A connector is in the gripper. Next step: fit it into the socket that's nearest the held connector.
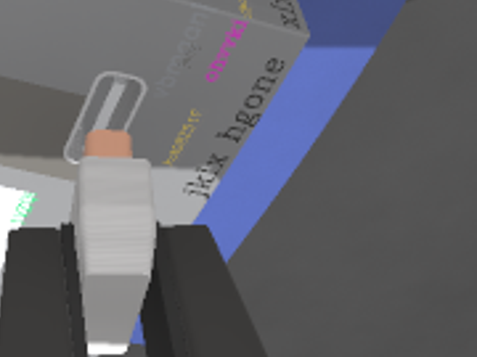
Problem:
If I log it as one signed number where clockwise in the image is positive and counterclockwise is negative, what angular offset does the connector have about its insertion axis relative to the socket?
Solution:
-12.8°
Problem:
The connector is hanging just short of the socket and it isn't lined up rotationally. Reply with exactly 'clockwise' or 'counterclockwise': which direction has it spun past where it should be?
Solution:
counterclockwise
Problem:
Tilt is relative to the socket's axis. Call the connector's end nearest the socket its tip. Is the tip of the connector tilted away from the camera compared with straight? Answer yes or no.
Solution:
no
